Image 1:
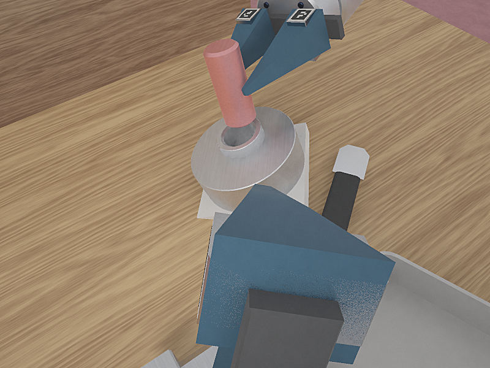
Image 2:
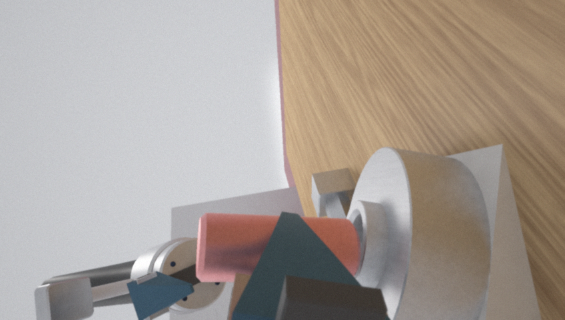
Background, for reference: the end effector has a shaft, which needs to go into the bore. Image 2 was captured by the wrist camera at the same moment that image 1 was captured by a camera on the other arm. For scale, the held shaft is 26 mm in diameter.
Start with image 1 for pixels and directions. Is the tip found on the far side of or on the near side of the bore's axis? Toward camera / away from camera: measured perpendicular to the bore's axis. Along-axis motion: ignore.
Far side
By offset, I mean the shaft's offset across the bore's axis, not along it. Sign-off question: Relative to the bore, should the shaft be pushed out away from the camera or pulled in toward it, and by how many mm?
In toward the camera, 8.2 mm
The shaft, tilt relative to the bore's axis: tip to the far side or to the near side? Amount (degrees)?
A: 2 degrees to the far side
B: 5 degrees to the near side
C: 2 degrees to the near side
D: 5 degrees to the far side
B
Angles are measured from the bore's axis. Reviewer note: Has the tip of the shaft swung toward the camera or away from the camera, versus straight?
The tip has swung 5° toward the camera.
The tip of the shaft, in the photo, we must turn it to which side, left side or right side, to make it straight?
right
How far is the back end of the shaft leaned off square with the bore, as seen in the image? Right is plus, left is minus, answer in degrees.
9°
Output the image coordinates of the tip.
(241, 119)
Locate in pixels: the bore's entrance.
(238, 132)
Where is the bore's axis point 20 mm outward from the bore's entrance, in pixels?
(228, 114)
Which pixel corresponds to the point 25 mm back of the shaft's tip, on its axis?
(233, 92)
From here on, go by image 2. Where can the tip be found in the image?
(349, 250)
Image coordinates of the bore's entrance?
(352, 242)
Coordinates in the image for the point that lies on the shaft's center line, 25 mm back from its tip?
(291, 248)
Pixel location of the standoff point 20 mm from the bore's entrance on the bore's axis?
(308, 235)
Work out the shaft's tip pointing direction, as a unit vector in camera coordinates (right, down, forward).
[0.97, 0.07, 0.23]
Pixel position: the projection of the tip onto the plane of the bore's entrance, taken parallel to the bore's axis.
(357, 251)
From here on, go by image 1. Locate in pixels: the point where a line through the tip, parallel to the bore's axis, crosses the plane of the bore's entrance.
(242, 122)
